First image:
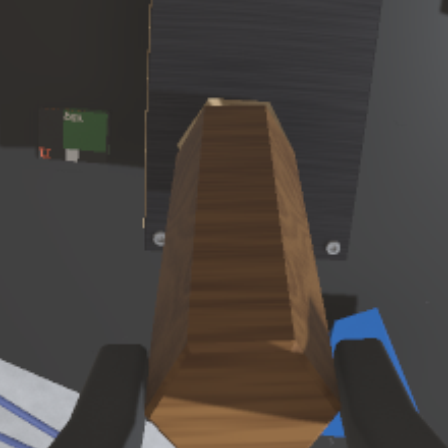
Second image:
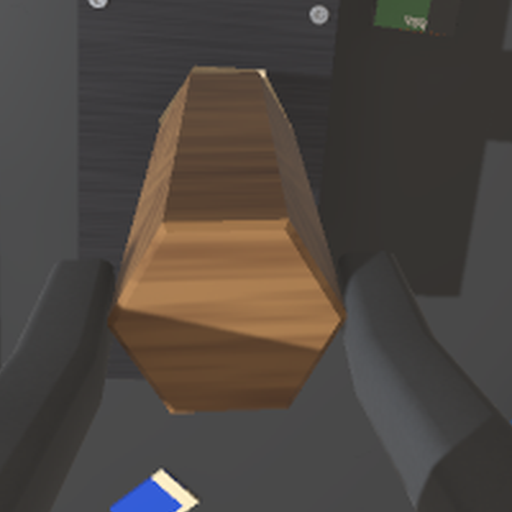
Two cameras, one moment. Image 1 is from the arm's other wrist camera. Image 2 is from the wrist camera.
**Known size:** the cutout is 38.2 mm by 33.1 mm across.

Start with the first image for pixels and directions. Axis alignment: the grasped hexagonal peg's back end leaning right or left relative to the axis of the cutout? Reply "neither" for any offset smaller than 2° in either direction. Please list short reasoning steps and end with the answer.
Tip at (235, 151)
50 mm back along its center line: (237, 226)
If it were straight, that would be at (234, 215)
The difference has a component of 2.3 px right
At about 3.83 px/mm, that's 2.3 / 3.83 = 0.6 mm
Its back end leans asin(0.6 / 50) = 1° that way, so its tip points left
So: neither
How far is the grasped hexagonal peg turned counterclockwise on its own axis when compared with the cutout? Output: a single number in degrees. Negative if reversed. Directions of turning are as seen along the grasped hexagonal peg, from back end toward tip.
4
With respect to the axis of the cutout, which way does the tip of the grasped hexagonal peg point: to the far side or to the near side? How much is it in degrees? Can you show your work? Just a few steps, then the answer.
If it were straight, the grasped hexagonal peg would be seen about 19° from end-on
It's seen about 23° from end-on
Its back end leans 23 - 19 = 4° to the far side, so its tip points to the near side
So: near side, 4°
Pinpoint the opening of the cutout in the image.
(235, 149)
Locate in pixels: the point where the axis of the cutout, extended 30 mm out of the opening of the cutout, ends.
(235, 183)
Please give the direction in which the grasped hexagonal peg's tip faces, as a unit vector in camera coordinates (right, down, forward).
[-0.09, -0.56, 0.83]
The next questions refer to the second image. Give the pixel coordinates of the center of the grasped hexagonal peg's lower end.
(226, 129)
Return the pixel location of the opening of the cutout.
(226, 125)
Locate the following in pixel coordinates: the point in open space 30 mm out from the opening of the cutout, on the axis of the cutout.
(227, 160)
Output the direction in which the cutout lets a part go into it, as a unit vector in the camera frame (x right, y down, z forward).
[-0.09, -0.38, 0.92]
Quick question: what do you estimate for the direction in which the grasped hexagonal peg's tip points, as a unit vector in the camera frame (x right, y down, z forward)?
[-0.08, -0.32, 0.94]
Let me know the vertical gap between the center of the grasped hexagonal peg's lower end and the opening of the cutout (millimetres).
2.9 mm
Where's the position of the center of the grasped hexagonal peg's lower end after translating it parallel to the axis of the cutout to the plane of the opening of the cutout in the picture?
(226, 125)
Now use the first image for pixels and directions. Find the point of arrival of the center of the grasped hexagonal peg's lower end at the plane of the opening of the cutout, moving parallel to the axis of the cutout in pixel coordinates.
(235, 148)
